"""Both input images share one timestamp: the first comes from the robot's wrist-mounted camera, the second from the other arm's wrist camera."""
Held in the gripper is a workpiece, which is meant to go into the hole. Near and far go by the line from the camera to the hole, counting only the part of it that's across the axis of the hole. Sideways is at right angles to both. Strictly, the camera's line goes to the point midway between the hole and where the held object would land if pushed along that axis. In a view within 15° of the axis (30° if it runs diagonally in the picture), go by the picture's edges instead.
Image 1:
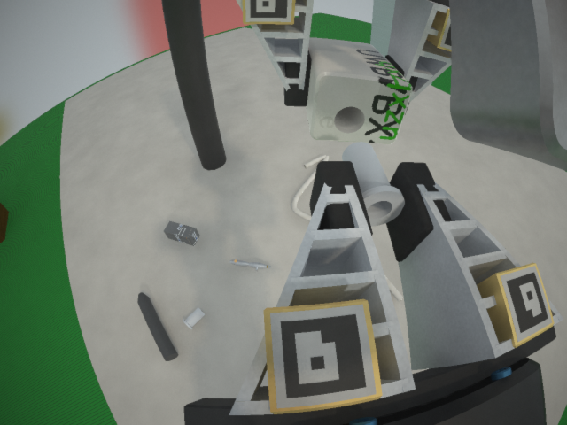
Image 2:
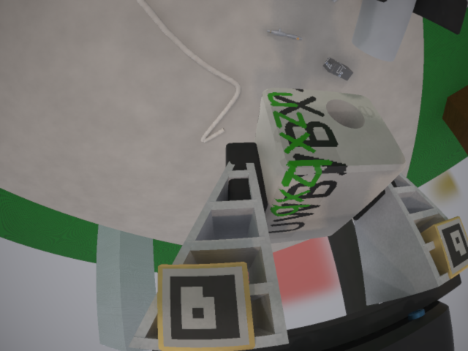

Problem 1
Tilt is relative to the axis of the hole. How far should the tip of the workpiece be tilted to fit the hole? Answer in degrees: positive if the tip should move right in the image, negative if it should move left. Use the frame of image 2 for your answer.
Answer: -2°
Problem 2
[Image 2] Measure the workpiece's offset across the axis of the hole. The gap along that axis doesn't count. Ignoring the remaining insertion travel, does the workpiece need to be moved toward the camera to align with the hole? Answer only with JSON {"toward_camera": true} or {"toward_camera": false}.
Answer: {"toward_camera": true}
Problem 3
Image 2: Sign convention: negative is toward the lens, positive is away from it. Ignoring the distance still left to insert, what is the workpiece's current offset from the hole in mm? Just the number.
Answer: 2
